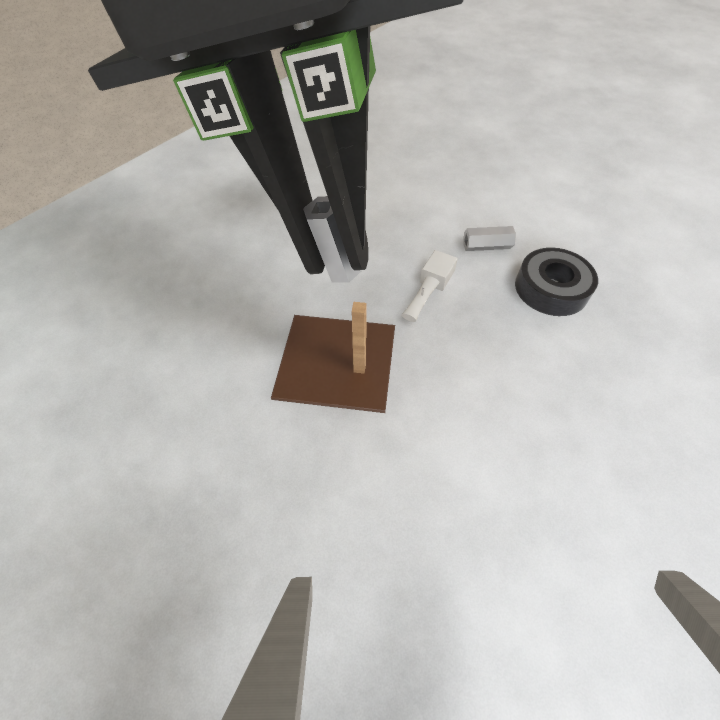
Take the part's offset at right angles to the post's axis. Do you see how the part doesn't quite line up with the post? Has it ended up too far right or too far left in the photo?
It's ended up too far left.
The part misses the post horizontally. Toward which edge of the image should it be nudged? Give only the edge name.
right
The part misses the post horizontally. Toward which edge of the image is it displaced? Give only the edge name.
left
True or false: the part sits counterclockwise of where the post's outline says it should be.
False.
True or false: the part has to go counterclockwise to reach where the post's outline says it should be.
True.
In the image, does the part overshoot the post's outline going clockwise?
Yes.
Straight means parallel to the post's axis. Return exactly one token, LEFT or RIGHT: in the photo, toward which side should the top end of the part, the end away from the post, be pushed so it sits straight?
RIGHT
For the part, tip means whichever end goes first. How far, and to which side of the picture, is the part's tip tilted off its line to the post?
13.3° to the right
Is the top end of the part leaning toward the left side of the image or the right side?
Left side
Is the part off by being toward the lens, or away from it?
Away from the lens, 1.0 mm.
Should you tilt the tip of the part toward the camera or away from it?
away
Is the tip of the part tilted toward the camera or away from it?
toward
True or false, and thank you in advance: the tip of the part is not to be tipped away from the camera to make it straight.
False
